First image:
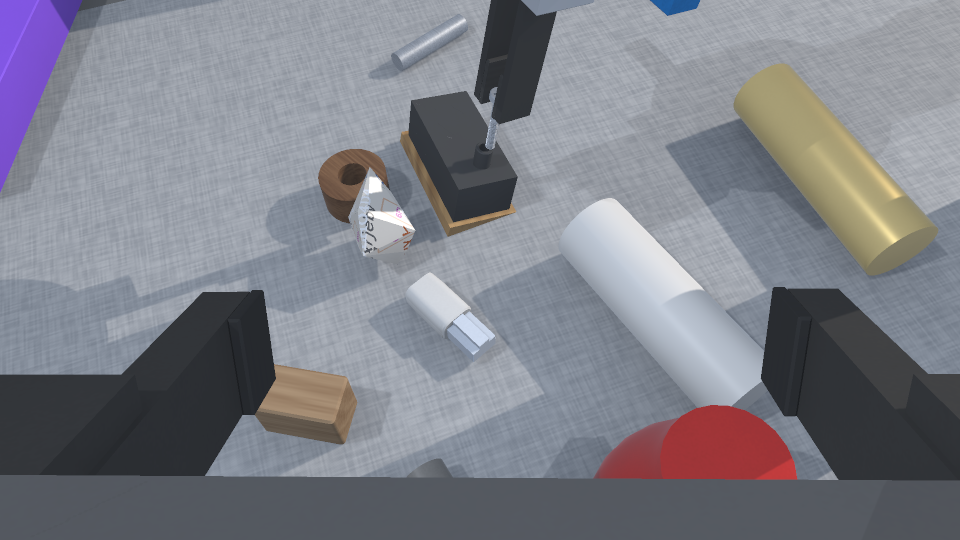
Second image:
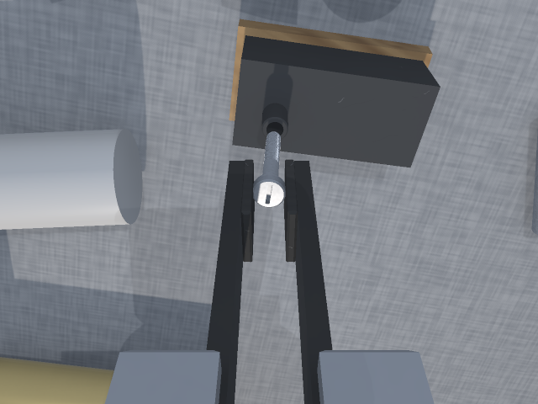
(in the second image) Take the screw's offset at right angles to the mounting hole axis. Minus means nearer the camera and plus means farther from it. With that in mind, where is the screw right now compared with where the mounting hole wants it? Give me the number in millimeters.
+2.3 mm

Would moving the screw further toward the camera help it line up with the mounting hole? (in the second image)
Yes

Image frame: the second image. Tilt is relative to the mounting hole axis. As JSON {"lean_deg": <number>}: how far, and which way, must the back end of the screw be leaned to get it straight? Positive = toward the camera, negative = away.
{"lean_deg": -2}

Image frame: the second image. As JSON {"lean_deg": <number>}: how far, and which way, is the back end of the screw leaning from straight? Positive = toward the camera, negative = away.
{"lean_deg": 2}

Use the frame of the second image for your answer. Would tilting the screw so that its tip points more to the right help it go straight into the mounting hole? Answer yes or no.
no
